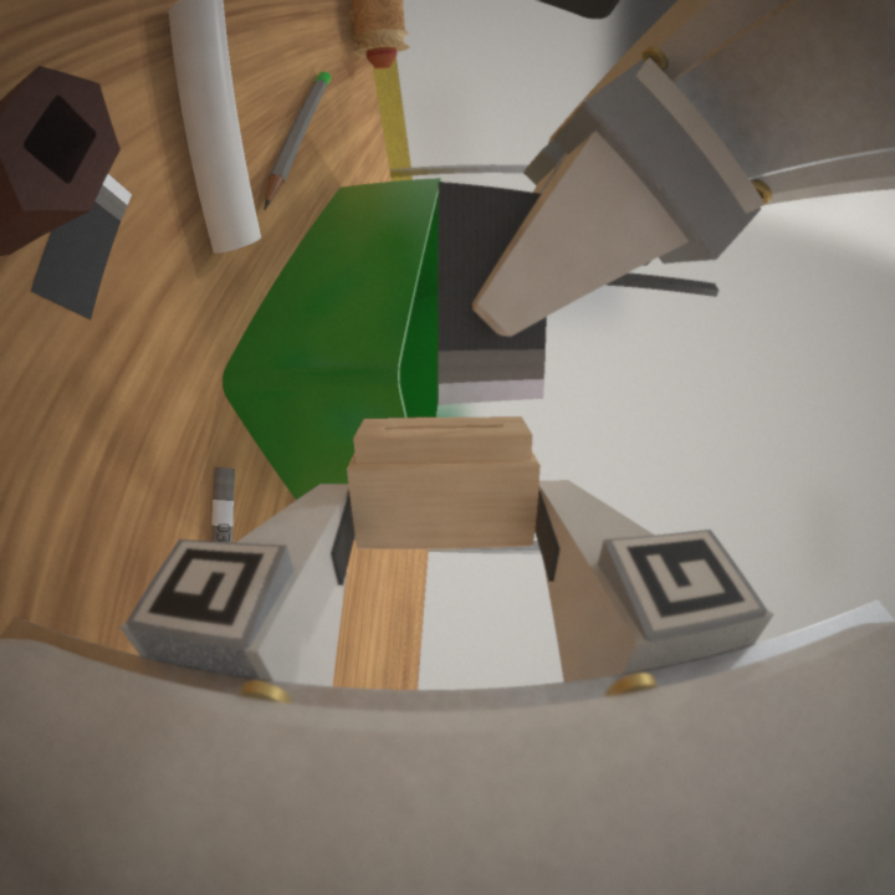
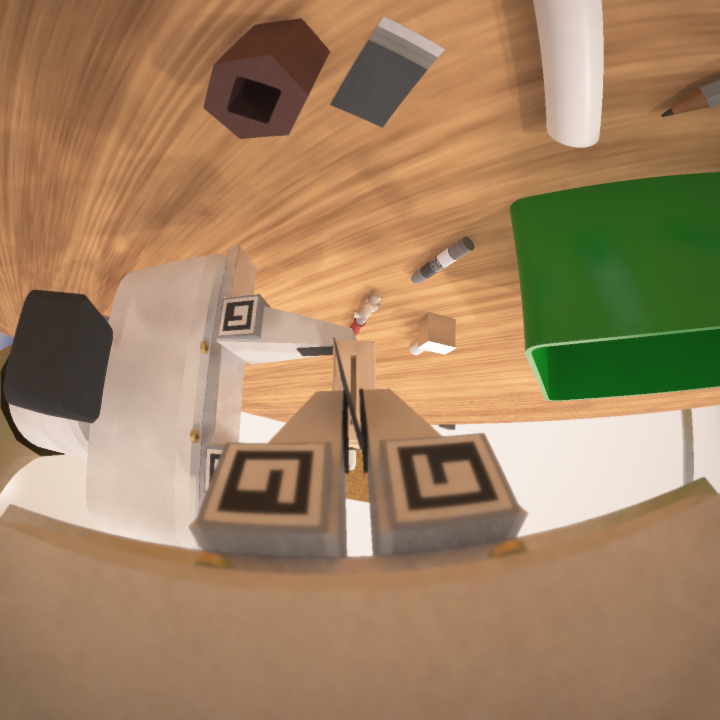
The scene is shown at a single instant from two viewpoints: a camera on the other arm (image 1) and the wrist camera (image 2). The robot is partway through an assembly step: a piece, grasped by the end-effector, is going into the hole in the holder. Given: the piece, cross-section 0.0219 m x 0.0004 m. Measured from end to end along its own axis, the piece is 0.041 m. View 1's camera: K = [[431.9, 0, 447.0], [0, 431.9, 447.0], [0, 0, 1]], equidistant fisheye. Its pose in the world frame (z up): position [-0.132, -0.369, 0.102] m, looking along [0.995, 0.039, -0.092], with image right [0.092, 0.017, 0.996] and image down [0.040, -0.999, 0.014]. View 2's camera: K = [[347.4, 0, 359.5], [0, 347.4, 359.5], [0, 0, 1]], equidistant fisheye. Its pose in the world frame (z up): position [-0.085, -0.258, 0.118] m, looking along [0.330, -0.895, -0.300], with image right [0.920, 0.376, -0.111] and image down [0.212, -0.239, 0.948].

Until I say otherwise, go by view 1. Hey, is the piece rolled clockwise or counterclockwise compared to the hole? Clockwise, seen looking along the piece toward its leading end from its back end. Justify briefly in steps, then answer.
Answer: Across its leading end, its midline runs from (441, 404) to (540, 398)
Matched to the hole, that would run from (439, 401) to (545, 401)
So it's rolled about 16° counterclockwise
Answer: counterclockwise
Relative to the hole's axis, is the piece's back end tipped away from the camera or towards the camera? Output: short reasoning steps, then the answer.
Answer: Leading end at (493, 401)
30 mm back along its center line: (496, 244)
If it were straight, that would be at (494, 243)
The difference has a component of 0.6 px away from the camera
At about 0.65 px/mm, that's 0.6 / 0.65 = 0.9 mm
Its back end leans asin(0.9 / 30) = 2° that way, so its leading end points towards the camera
Answer: away
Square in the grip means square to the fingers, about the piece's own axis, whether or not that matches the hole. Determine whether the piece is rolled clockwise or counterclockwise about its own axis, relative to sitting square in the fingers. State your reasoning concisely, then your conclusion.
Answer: Across its leading end, its midline runs from (441, 404) to (540, 398)
Square in the fingers, that would run from (439, 401) to (545, 401)
So it's rolled about 13° counterclockwise
Answer: counterclockwise
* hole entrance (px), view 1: (443, 426)
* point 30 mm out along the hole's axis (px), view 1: (440, 270)
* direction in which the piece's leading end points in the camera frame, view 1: [0.00, 0.94, 0.33]
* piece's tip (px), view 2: (351, 416)
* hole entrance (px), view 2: (353, 388)
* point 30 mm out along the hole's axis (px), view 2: (348, 361)
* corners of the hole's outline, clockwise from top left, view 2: (351, 354), (356, 354), (355, 424), (350, 424)
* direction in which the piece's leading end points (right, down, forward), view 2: [-0.01, 0.28, 0.96]
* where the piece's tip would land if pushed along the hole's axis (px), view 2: (351, 418)
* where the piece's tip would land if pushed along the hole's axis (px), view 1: (492, 426)
